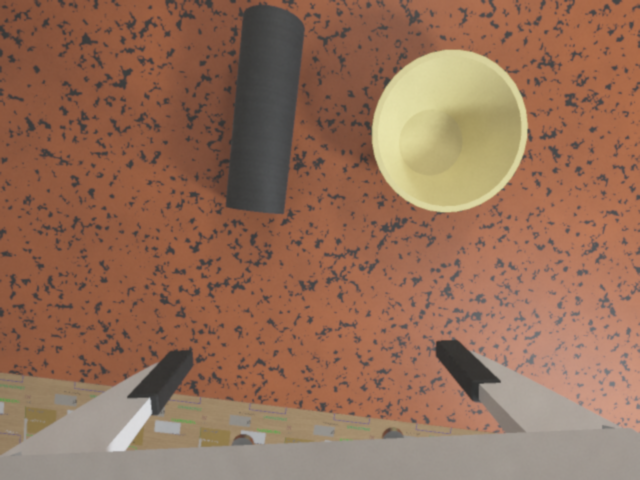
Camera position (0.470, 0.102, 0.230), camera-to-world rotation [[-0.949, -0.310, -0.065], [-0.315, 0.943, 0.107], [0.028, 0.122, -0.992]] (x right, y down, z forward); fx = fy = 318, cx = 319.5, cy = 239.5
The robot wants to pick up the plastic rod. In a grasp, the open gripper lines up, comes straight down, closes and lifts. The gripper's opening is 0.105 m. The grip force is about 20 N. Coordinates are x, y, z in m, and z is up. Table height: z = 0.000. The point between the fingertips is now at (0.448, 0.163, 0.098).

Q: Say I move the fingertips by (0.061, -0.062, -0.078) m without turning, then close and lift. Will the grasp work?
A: Yes

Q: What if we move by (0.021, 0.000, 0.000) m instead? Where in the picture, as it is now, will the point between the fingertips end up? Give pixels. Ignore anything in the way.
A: (268, 338)

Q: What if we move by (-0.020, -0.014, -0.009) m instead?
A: (365, 329)

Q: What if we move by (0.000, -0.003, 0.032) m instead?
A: (319, 391)

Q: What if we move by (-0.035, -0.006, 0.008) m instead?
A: (401, 372)

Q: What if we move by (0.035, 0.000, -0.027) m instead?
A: (249, 308)

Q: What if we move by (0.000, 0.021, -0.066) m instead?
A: (303, 334)

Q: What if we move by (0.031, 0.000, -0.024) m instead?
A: (256, 313)

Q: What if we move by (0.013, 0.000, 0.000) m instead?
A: (287, 344)
